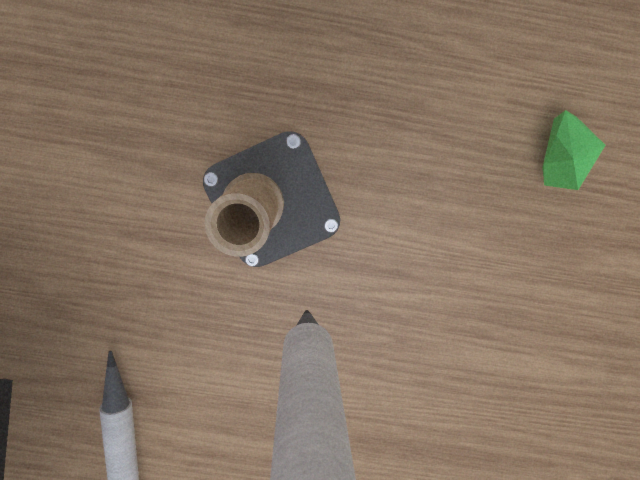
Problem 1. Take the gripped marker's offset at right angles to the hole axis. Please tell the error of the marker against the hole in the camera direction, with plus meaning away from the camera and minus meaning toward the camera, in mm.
+23.5 mm
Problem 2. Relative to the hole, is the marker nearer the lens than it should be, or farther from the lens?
Farther
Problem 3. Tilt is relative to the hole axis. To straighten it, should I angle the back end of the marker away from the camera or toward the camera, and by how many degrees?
Away from the camera, 5 degrees
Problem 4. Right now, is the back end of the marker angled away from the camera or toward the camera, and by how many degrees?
Toward the camera, 5 degrees
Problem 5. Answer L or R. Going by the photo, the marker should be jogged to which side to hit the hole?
L
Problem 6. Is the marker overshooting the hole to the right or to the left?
right
